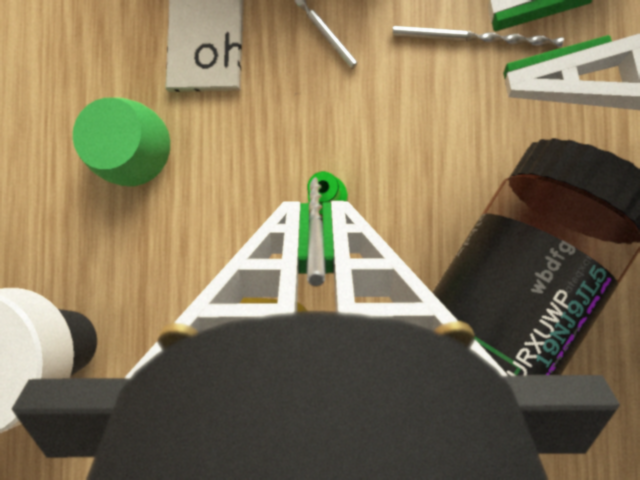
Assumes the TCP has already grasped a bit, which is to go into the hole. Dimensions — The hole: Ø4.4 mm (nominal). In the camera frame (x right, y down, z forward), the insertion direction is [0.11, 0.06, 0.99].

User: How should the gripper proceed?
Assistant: Swing the bit's upper end 6 deg left and 29 deg toward the top of the picture, pivoting on its bottom. Move the bit 2 mm right. Then guide it straight in.
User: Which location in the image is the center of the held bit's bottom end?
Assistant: (315, 182)
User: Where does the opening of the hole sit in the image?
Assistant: (322, 186)
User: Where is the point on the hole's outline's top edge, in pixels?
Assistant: (322, 180)
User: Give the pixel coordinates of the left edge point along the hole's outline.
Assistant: (315, 186)
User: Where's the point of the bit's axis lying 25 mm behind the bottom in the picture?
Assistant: (315, 211)
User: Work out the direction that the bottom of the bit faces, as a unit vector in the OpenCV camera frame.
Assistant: [-0.01, -0.43, 0.90]
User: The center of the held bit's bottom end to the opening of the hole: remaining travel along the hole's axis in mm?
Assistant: Can't tell exactly when looking along the axis: about 4 to 20 mm. A side view would settle it.
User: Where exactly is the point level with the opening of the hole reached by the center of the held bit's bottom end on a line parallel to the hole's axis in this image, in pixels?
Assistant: (317, 186)
